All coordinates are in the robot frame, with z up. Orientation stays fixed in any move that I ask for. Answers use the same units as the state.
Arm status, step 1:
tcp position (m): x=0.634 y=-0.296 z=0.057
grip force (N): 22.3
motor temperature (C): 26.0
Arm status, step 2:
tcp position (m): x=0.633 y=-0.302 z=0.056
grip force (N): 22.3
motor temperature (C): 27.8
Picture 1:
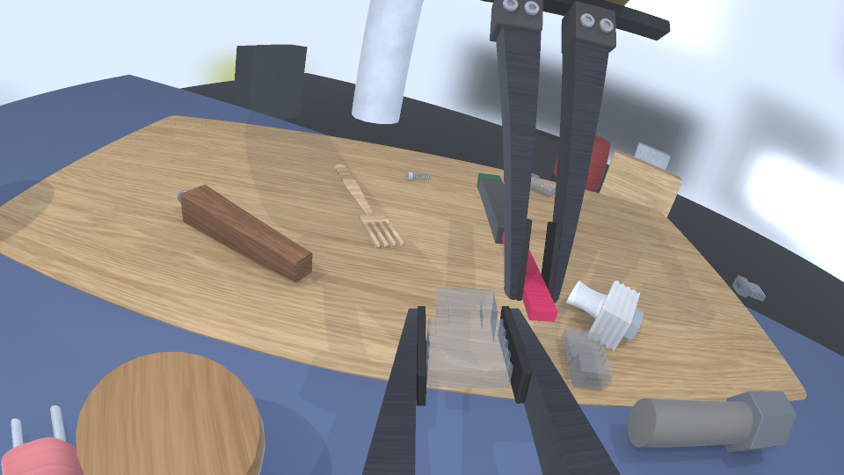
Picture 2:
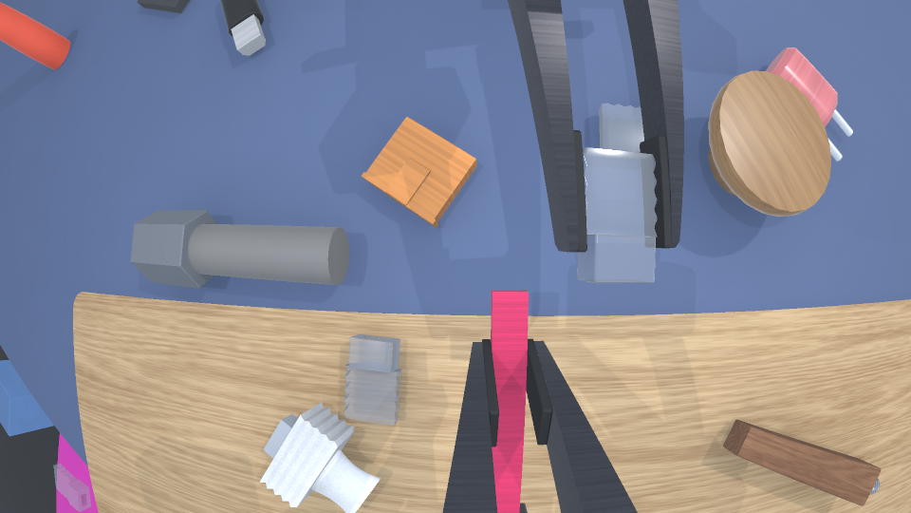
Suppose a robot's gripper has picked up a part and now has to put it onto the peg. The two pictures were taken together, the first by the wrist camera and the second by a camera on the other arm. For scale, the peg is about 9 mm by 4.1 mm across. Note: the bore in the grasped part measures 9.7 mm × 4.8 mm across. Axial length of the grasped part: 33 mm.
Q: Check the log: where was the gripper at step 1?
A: x=0.634 y=-0.296 z=0.057
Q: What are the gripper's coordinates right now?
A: x=0.633 y=-0.302 z=0.056
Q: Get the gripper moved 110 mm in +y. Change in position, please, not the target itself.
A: x=0.000 y=0.110 z=0.000
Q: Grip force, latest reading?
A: 22.3 N
